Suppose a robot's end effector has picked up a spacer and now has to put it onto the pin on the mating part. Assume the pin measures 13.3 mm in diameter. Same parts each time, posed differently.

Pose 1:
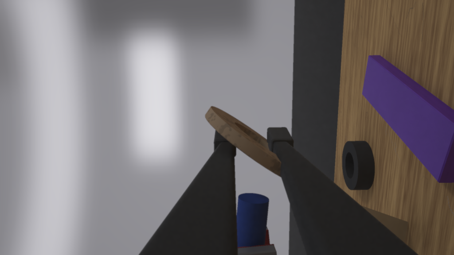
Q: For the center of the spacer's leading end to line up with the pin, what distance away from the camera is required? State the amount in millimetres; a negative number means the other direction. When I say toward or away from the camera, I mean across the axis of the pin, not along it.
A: -0.2
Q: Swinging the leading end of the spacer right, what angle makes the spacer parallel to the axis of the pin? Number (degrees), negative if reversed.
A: 30.4

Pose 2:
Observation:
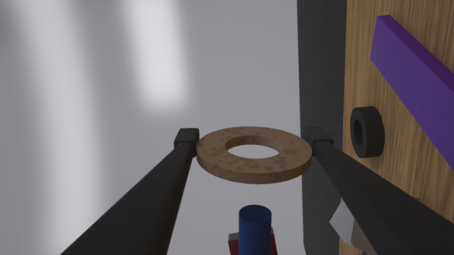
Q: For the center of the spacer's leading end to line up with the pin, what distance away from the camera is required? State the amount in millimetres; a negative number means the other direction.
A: -13.4
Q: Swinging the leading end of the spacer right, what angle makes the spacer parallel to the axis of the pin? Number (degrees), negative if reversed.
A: 1.4

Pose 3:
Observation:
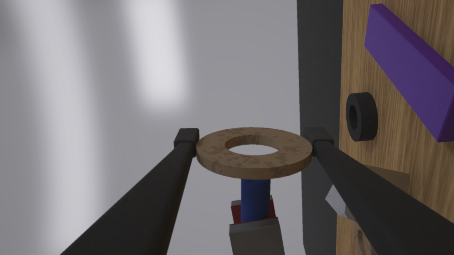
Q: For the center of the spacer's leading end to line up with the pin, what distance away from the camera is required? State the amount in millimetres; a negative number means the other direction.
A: 4.3
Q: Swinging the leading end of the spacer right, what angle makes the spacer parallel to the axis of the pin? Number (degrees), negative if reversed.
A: -0.1

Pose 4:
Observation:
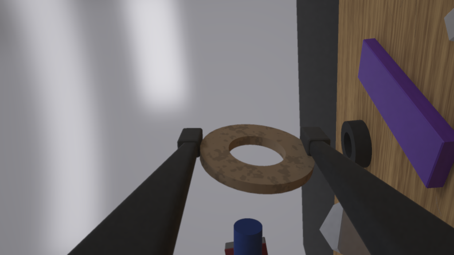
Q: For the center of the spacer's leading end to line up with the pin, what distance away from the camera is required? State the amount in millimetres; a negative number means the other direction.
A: -0.3
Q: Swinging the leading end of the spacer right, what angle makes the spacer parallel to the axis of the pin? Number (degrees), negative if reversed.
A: 5.9

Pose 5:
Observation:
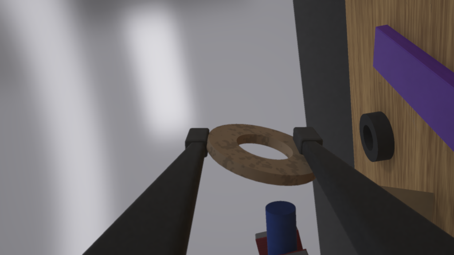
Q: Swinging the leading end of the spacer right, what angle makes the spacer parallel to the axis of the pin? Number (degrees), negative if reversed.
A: 16.5

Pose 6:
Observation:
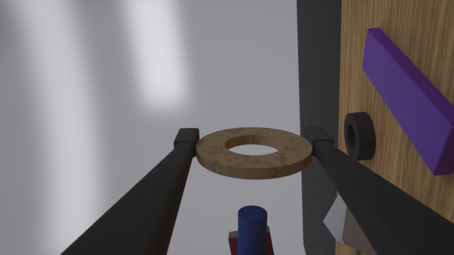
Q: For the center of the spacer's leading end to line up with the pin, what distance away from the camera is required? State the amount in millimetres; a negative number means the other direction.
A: 0.0
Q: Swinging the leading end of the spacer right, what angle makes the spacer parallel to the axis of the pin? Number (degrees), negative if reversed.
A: 0.0

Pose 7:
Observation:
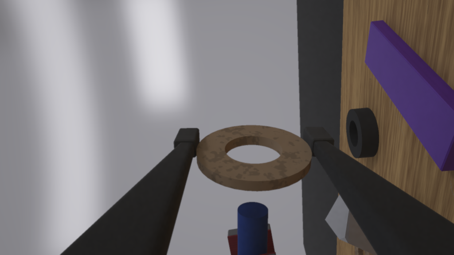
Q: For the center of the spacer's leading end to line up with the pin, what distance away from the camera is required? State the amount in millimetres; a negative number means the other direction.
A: -5.7
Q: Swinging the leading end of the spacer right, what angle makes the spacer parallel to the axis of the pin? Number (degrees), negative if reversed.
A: 0.7

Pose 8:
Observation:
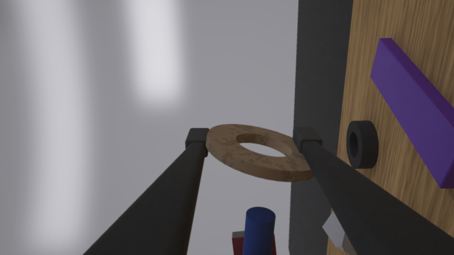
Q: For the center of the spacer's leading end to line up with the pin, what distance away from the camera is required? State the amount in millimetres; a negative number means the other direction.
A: -0.6
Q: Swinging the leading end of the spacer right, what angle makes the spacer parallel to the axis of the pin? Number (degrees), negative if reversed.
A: 8.8
